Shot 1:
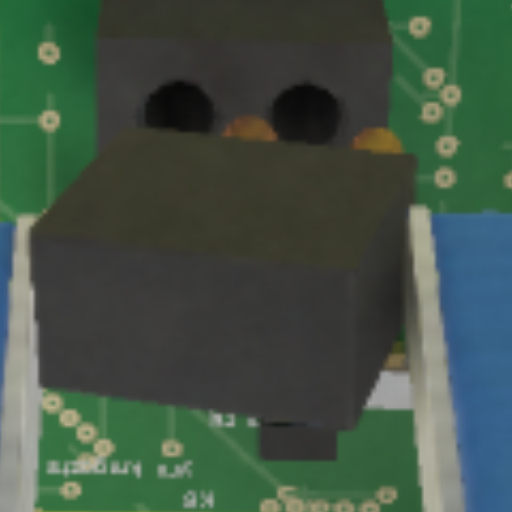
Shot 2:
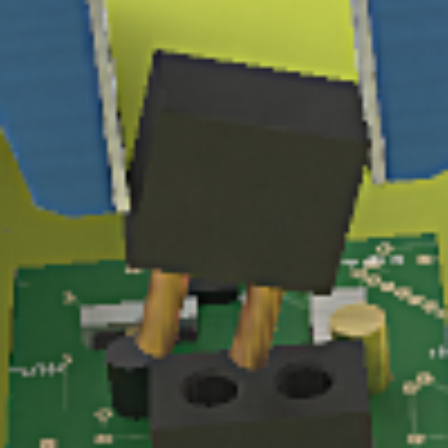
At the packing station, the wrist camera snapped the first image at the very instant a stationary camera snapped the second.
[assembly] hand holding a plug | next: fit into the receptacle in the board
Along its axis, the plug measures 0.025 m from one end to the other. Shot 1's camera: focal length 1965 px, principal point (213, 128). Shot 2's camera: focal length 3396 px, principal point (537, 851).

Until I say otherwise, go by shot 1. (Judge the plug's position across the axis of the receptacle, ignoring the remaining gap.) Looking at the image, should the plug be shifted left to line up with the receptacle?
Yes
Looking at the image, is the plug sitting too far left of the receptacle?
No
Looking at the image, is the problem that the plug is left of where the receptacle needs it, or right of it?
It's right of it.
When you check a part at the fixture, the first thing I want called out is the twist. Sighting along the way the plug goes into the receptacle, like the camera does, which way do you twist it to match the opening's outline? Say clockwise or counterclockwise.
clockwise
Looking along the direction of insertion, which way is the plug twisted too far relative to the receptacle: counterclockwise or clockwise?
counterclockwise
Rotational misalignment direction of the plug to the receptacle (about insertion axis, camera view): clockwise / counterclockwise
counterclockwise
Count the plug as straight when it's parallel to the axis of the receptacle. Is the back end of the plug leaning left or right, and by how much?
Left, 17°
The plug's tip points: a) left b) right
b
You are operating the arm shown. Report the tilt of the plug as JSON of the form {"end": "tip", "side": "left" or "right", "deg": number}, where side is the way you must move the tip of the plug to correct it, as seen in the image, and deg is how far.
{"end": "tip", "side": "left", "deg": 17}
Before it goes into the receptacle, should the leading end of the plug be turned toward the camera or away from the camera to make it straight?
toward
